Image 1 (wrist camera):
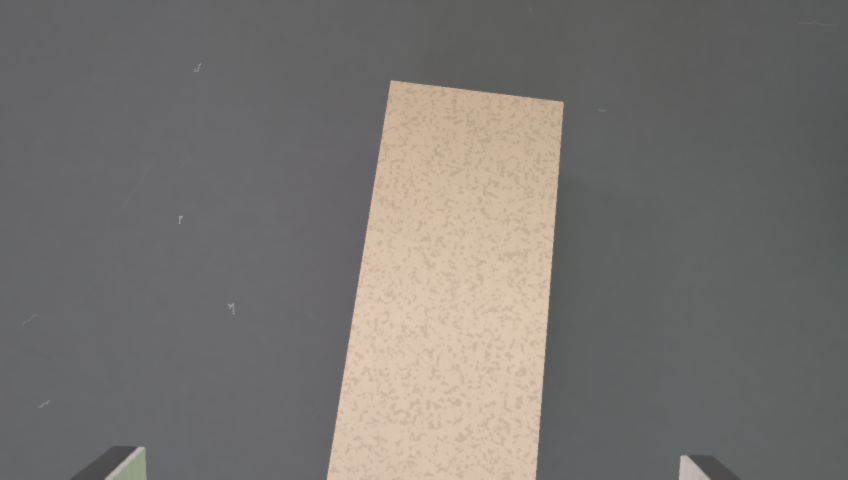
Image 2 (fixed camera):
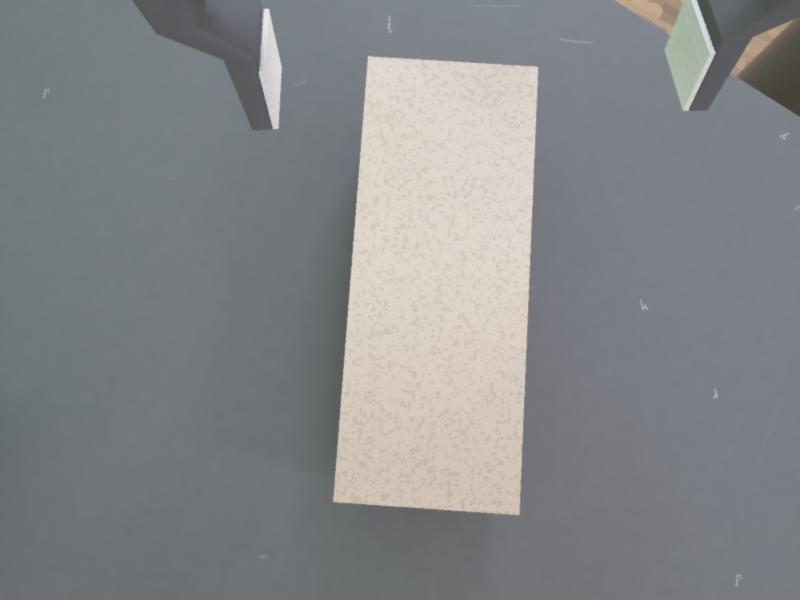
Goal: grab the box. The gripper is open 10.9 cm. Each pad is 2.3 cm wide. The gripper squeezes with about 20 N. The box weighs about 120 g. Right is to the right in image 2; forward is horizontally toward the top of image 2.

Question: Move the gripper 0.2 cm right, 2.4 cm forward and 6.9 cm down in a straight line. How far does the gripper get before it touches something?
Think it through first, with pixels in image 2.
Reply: Path of the gripper's tip: [476, 88] to [462, 109]
Height above the table: 9.9 cm to 3.0 cm
Nothing is in the way.
Answer: All the way
